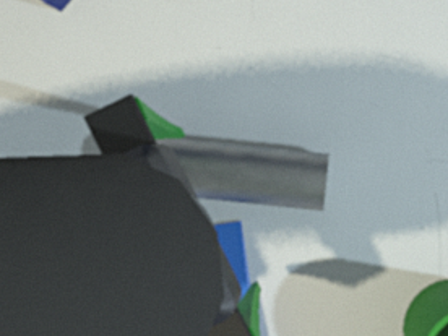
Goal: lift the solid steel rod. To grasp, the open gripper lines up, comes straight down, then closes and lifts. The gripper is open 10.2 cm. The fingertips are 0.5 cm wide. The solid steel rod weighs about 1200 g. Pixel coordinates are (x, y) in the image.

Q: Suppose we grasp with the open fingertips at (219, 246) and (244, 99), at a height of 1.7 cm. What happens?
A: It's held firmly, and lifts cleanly.
